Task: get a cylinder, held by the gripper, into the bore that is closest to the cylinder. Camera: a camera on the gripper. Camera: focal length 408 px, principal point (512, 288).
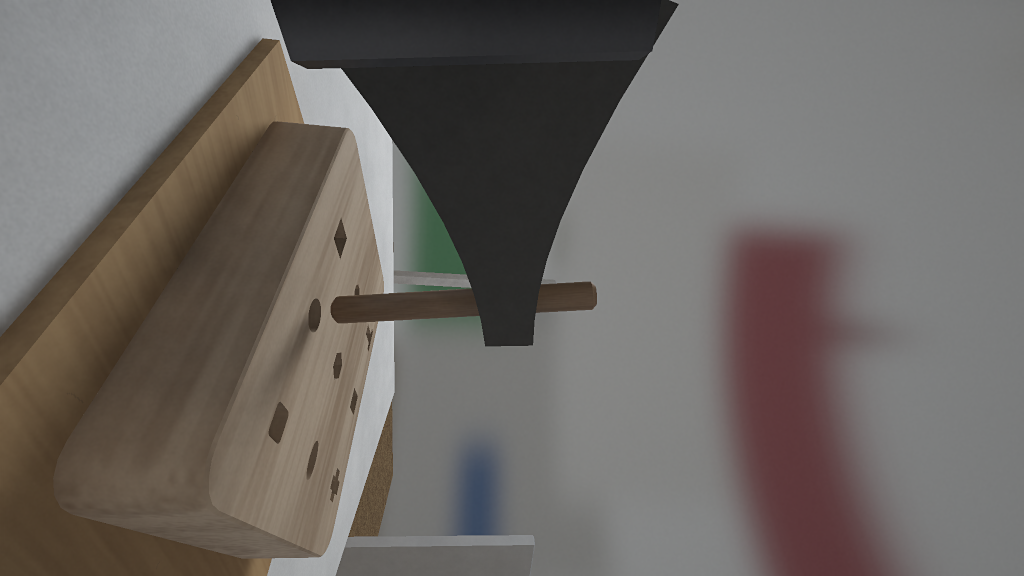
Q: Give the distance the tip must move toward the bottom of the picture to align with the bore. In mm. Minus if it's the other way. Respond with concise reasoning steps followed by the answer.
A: Tip at (335, 310), bore at (314, 315)
Gap along the axis ≈ 4.3 mm
Pushed straight in, it lands at (317, 309)
Its miss has a component of 6.3 px toward the top of the picture
Scale that way ≈ 4.11 px/mm
Offset = 6.3 / 4.11 = 1.5 mm
Answer: 1.5
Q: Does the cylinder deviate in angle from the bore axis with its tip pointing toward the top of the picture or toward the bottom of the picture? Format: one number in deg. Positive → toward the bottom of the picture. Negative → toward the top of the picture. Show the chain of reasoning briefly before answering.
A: Tip at (335, 310)
50 mm back along its center line: (537, 298)
If it were straight, that would be at (535, 319)
The difference has a component of 20.0 px toward the top of the picture
At about 4.01 px/mm, that's 20.0 / 4.01 = 5.0 mm
Its tail end leans asin(5.0 / 50) = 6° that way, so its tip points toward the bottom of the picture
Answer: 6
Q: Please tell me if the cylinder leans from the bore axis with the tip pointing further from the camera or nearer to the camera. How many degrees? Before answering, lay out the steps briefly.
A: If it were straight, the cylinder would be seen about 73° from end-on
It's seen about 63° from end-on
Its tail end leans 73 - 63 = 10° nearer to the camera, so its tip points further from the camera
Answer: further, 10°
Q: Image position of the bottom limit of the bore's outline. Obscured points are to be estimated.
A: (313, 332)
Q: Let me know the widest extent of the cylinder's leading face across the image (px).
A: 19 px
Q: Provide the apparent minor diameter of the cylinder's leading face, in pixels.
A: 10 px
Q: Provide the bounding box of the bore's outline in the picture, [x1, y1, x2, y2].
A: [308, 298, 321, 332]
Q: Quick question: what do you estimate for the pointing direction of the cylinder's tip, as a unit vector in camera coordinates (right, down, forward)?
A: [-1.00, 0.06, 0.07]
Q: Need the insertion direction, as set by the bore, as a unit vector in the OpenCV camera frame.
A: [-0.99, -0.06, -0.11]
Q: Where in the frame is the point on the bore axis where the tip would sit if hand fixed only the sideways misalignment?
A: (333, 316)
